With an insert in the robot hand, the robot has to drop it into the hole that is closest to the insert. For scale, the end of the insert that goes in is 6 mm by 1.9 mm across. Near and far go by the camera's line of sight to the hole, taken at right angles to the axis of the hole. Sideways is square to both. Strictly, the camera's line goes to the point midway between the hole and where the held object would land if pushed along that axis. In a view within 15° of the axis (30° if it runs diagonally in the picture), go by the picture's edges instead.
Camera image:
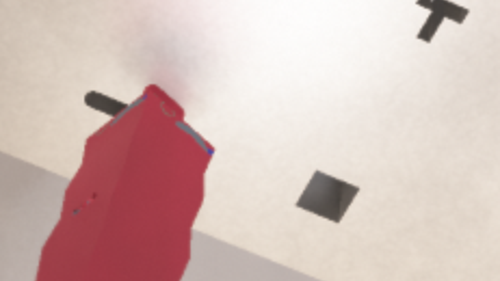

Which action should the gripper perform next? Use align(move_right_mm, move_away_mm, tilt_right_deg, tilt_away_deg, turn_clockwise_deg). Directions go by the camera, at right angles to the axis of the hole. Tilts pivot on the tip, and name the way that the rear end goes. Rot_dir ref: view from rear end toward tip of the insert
align(-5.8, 3.0, 0, 0, -21)
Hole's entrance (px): (110, 106)
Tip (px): (164, 101)
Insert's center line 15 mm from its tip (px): (136, 189)
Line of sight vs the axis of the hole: 38°
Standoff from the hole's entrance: 0 mm
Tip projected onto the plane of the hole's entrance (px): (165, 100)
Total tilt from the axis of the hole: 0°
